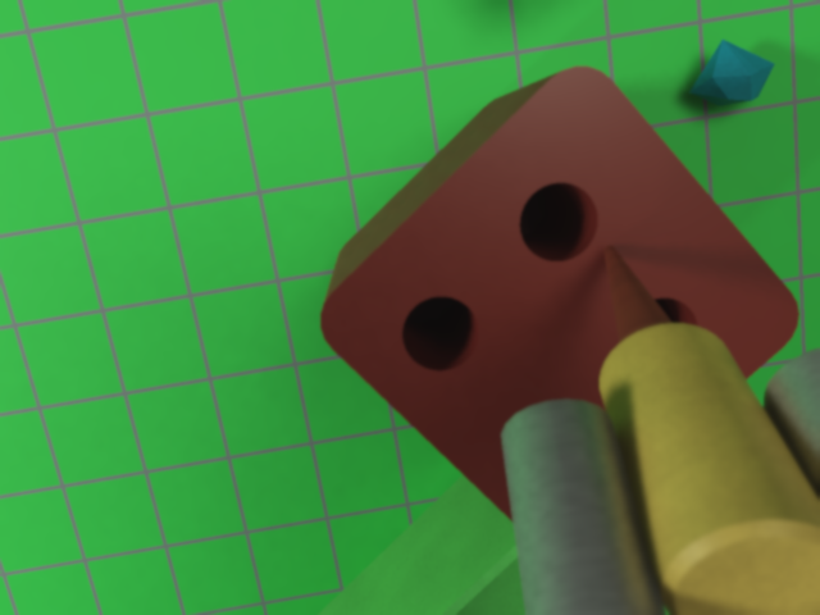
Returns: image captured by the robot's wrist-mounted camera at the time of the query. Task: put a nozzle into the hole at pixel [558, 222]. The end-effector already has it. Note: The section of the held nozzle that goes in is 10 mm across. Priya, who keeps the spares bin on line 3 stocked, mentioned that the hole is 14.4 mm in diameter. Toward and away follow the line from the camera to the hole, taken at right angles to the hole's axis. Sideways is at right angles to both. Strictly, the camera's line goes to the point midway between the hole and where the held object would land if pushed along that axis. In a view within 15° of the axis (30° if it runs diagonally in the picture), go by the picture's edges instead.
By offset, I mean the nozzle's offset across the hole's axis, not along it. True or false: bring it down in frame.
False
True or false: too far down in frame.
True
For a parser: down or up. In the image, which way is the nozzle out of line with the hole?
down
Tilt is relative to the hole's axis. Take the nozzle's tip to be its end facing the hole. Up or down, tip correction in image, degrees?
Down 19°
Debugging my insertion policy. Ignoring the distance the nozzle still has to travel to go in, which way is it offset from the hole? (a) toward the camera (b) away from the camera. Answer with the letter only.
b
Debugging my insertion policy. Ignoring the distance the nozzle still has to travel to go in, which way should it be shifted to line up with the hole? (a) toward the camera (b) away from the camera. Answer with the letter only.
a
